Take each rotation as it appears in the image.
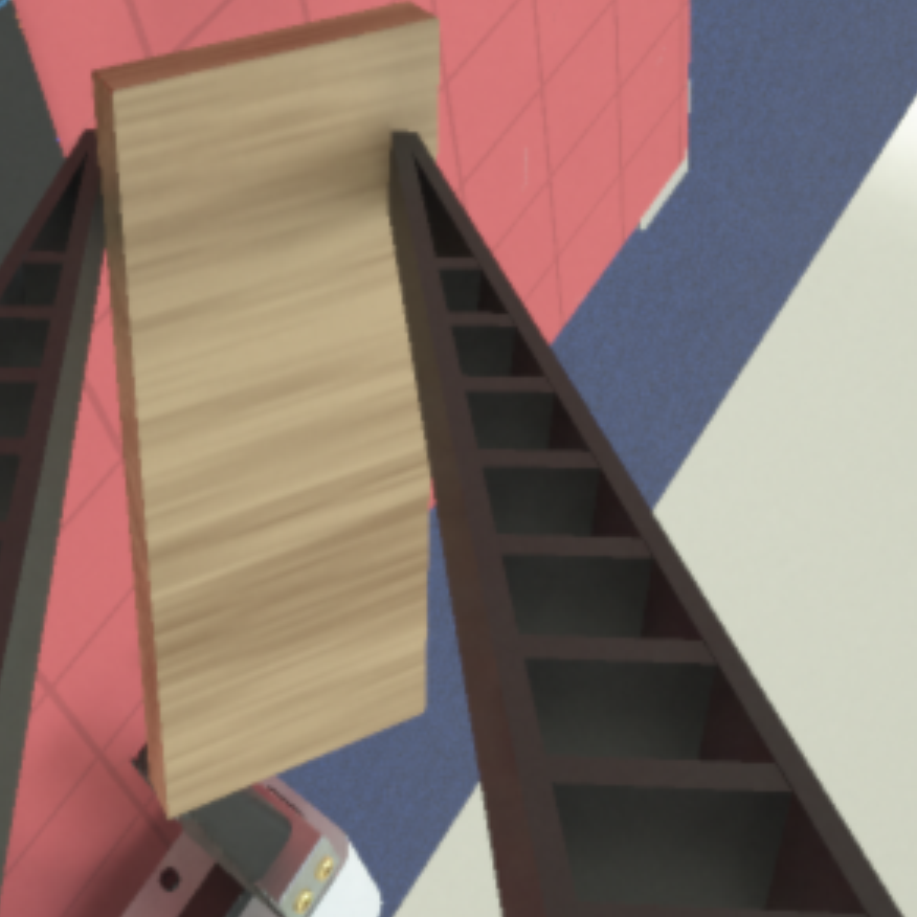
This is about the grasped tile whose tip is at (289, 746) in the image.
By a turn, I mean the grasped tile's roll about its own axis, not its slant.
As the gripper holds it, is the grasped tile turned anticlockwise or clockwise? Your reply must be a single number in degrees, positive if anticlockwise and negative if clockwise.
26
